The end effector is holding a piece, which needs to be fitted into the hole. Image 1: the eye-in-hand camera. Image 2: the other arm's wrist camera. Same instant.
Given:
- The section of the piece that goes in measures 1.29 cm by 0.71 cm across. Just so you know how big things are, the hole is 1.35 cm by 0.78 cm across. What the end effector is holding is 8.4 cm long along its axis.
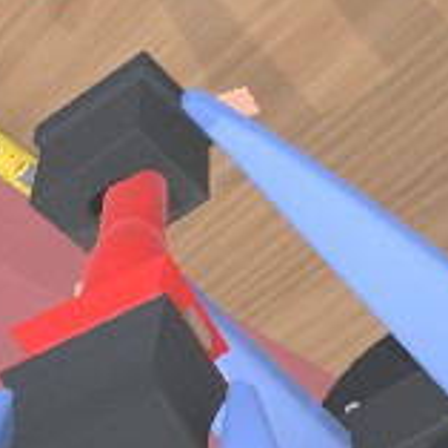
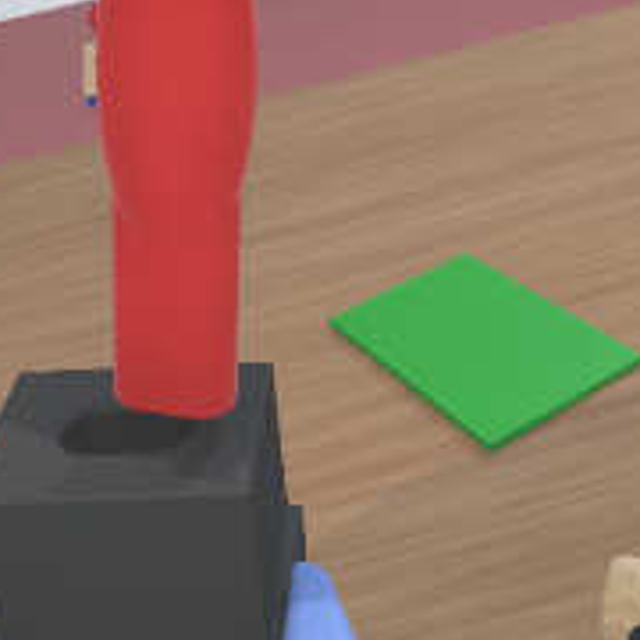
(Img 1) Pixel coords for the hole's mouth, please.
(120, 202)
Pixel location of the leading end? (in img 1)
(136, 191)
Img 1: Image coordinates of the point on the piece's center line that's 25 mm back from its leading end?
(130, 256)
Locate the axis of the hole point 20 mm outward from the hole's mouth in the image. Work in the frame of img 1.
(114, 267)
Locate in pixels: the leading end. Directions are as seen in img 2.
(175, 398)
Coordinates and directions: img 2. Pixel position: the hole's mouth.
(125, 425)
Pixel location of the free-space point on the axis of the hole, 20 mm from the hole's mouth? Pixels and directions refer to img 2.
(94, 257)
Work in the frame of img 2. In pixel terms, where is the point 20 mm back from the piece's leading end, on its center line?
(176, 218)
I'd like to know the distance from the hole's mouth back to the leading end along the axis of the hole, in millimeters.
2.2 mm
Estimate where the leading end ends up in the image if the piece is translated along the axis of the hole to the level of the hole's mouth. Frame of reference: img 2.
(178, 416)
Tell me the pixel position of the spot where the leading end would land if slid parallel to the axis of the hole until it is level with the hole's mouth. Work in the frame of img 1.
(136, 184)
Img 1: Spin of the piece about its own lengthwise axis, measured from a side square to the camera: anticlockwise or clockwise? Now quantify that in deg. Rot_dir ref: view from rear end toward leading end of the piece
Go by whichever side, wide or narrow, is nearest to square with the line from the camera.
anticlockwise, 33 deg
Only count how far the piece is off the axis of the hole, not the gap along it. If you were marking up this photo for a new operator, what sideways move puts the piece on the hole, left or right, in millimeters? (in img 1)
Left, 2.8 mm
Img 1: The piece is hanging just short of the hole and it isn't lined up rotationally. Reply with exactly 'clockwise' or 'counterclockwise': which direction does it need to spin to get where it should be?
counterclockwise
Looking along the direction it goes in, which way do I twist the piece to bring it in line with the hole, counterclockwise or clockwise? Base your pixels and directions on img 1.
Twist it 12° counterclockwise.
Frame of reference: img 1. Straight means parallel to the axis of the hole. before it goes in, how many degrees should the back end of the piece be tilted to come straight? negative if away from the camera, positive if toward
-9°
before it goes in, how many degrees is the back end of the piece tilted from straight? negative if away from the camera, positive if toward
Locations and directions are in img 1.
+9°
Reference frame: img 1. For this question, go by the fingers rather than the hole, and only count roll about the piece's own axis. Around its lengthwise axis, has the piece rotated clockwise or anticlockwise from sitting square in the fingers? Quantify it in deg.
anticlockwise, 23 deg
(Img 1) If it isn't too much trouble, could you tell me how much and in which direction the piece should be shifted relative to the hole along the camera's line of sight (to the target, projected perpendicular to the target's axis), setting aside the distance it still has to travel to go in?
4.7 mm away from the camera
